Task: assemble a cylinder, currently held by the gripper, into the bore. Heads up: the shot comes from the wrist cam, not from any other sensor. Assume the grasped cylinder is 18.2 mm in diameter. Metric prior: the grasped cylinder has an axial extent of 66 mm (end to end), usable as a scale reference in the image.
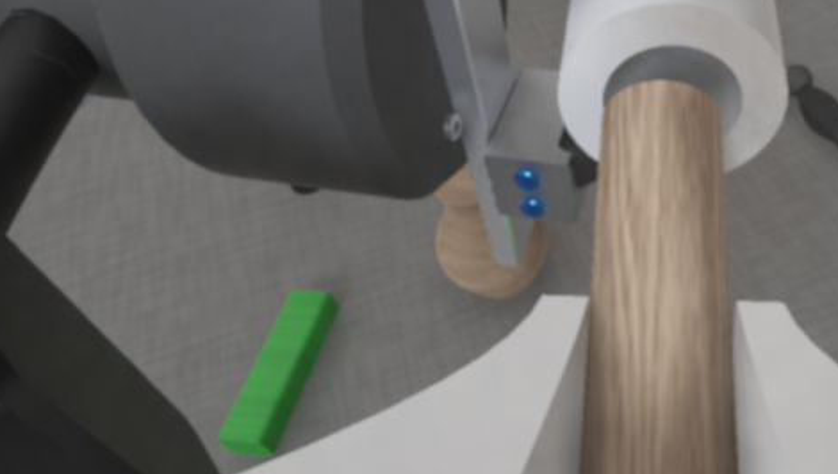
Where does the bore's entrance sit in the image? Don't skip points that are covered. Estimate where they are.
(672, 103)

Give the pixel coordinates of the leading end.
(661, 113)

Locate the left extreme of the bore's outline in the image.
(602, 103)

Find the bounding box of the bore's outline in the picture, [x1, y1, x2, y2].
[602, 45, 742, 154]

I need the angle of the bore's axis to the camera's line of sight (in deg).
40 deg

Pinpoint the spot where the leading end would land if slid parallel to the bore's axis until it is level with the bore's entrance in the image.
(661, 100)

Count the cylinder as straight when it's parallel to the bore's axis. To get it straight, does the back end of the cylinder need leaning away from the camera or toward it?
Toward the camera

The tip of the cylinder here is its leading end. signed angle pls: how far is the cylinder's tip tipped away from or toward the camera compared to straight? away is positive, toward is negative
-7°

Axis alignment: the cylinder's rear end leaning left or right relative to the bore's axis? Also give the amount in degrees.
0 deg

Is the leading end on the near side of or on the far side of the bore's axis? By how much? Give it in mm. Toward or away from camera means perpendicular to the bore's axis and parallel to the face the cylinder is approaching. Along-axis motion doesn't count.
Near side, 0.7 mm
